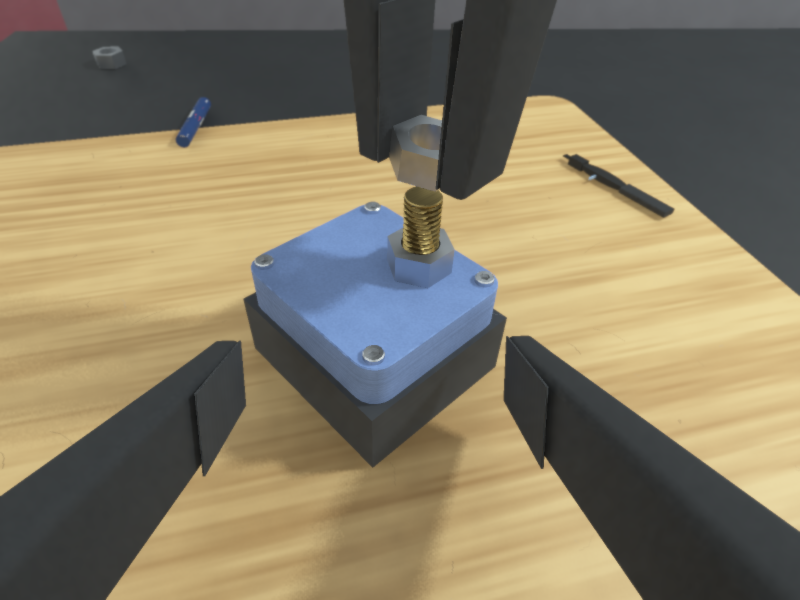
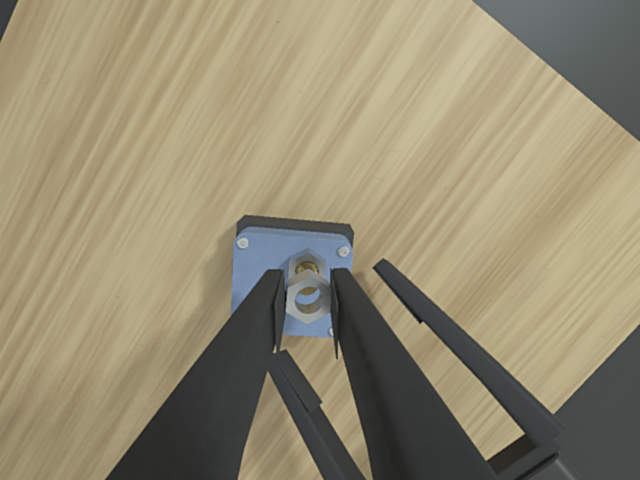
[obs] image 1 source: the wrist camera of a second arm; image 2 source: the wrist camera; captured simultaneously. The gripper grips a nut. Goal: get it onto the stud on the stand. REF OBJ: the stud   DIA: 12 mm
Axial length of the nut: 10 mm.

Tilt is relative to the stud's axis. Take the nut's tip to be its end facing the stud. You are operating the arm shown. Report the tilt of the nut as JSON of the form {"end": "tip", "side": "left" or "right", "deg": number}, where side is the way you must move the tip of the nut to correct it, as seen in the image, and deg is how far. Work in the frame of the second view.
{"end": "tip", "side": "right", "deg": 8}
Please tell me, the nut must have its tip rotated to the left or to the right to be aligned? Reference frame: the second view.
To the right.
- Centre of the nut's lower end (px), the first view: [425, 168]
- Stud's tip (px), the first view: [423, 195]
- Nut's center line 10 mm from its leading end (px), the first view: [431, 137]
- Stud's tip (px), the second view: [306, 284]
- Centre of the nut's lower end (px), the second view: [306, 291]
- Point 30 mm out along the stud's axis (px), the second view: [305, 311]
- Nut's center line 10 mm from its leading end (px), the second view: [309, 300]
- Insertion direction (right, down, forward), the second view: [-0.02, -0.25, 0.97]
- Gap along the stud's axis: 0.009 m
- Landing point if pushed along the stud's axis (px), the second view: [306, 284]
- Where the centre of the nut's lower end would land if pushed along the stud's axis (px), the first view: [423, 195]
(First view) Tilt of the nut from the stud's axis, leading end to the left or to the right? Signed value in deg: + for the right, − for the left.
-6
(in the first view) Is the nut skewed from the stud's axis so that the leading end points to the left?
Yes
